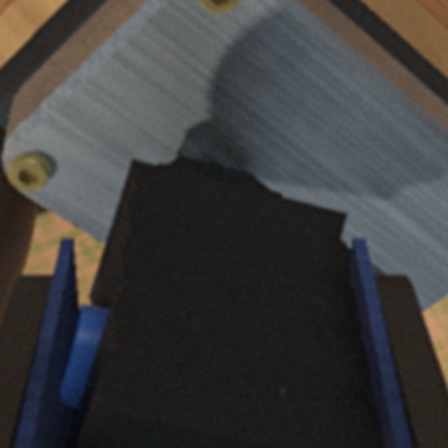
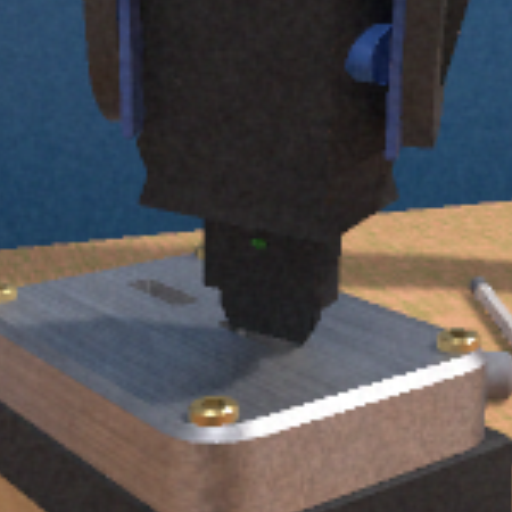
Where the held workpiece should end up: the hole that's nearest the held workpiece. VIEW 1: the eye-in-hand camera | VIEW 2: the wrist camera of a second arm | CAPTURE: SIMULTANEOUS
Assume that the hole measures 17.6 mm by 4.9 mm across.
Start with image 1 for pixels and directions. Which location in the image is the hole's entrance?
[226, 174]

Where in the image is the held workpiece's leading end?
[214, 170]

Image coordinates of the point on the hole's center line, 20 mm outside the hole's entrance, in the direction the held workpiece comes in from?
[239, 267]

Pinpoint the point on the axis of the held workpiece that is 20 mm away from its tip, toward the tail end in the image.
[215, 256]

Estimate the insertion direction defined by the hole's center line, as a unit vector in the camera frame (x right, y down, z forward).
[-0.08, -0.51, 0.86]

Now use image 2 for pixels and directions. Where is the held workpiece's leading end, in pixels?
[269, 332]

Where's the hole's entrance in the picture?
[259, 334]

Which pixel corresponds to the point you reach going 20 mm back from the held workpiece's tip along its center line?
[272, 201]

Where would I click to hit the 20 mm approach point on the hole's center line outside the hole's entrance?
[253, 200]

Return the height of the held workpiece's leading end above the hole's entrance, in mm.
0.7

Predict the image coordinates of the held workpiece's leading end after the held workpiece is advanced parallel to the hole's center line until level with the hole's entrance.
[269, 337]

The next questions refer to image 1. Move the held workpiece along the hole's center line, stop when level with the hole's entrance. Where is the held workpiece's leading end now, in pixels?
[214, 167]

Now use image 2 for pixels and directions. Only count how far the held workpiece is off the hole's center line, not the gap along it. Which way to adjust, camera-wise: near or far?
Far.

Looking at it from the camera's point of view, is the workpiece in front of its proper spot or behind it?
front

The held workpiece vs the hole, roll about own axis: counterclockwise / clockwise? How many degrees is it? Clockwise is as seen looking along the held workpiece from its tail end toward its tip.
27.0° counterclockwise

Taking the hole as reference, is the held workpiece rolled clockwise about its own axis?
no

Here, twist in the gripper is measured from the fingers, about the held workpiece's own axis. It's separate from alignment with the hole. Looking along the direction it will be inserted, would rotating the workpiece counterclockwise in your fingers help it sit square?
Yes

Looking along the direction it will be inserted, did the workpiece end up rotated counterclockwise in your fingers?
No

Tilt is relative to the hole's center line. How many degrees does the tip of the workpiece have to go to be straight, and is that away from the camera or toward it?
5.0°, toward the camera

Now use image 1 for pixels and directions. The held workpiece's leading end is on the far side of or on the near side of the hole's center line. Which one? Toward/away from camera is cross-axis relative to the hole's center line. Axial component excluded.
near side
